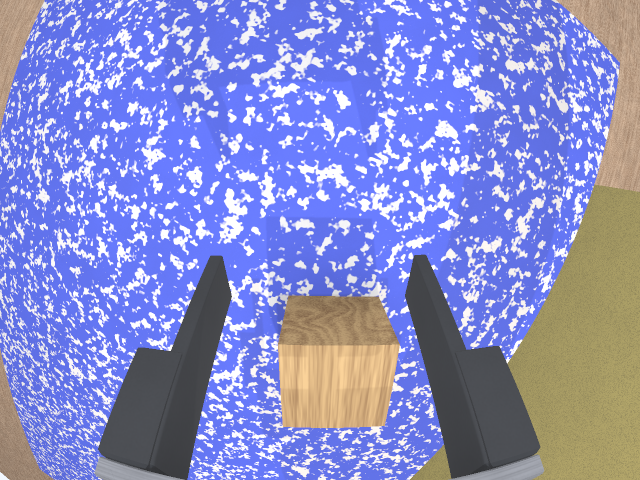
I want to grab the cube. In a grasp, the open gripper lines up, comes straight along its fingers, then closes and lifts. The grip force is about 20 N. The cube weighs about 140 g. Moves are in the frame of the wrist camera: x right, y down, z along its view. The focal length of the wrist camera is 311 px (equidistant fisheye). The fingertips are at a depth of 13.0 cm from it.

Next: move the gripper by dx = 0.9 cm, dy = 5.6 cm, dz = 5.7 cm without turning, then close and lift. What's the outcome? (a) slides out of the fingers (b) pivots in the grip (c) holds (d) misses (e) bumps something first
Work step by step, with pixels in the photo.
Open fingertips: [272, 352] and [393, 351]
Their height above the table: 2.8 cm
Way in: clear.
The fingers overlap it by 4.0 cm from their tips.
Width at the pads: 6.2 cm
Once gripped, the pads press on it head-on.
Weight: about 140 g
Center of mass: [334, 359]
The pads can hold that.
Answer: c
